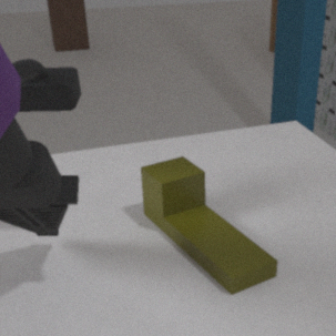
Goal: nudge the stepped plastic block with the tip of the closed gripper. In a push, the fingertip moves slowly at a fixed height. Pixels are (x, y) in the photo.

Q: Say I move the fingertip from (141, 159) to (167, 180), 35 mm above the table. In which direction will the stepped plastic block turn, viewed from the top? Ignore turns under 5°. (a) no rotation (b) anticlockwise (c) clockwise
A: a
